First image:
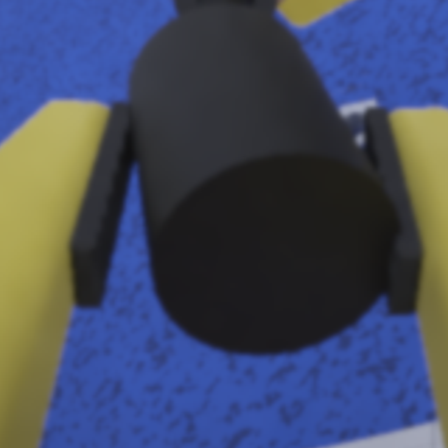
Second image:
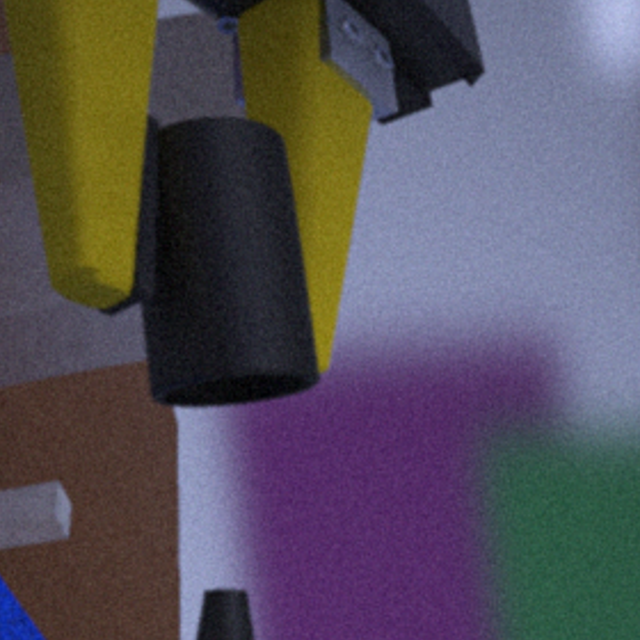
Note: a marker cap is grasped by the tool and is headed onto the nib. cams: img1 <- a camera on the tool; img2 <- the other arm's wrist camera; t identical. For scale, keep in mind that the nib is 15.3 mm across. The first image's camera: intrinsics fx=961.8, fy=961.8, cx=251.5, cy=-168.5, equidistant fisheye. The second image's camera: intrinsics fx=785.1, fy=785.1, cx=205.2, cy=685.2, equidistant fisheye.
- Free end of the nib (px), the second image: [225, 590]
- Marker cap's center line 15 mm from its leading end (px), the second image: [220, 264]
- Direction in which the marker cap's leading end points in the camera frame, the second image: [0.11, 0.98, 0.18]
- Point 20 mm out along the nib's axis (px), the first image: [215, 99]
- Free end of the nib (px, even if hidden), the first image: [222, 23]
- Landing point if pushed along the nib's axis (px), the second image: [235, 589]
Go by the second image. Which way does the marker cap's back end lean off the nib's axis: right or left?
Left
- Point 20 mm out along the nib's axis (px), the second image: [225, 410]
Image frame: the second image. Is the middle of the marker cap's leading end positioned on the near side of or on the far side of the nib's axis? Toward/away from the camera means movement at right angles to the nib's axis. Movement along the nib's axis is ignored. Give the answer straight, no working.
Near side
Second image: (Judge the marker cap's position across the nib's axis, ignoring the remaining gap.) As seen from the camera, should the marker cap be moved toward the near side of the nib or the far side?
far
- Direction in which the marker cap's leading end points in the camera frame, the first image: [-0.17, -0.18, 0.97]
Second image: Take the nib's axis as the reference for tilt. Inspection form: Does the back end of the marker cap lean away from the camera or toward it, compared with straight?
The back end leans 8° toward the camera.
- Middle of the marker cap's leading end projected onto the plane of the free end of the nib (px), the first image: [227, 8]
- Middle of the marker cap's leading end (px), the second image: [235, 391]
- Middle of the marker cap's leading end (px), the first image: [220, 89]
